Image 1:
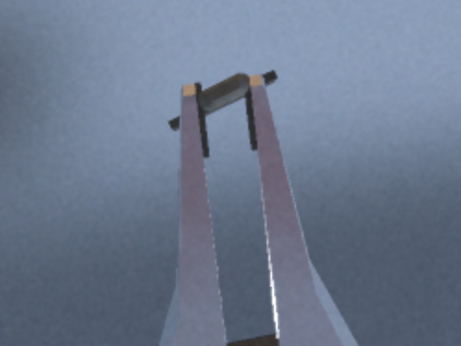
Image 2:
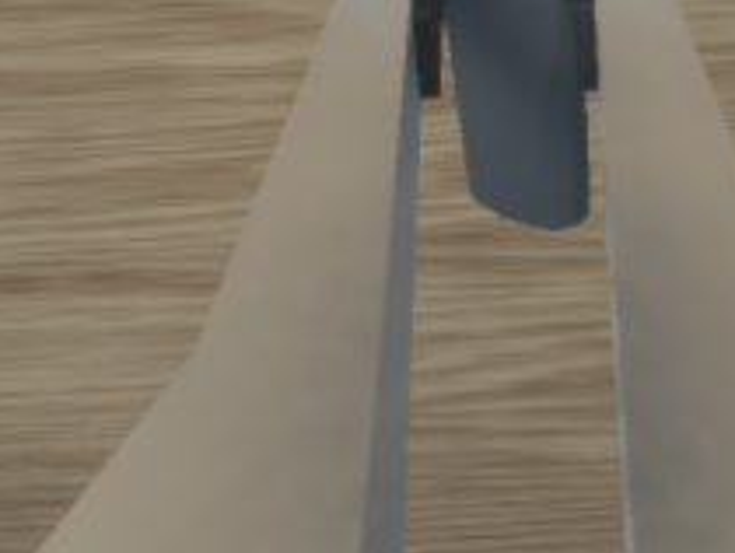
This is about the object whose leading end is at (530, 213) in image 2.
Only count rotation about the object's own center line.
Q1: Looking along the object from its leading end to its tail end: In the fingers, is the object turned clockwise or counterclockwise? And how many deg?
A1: 18° counterclockwise
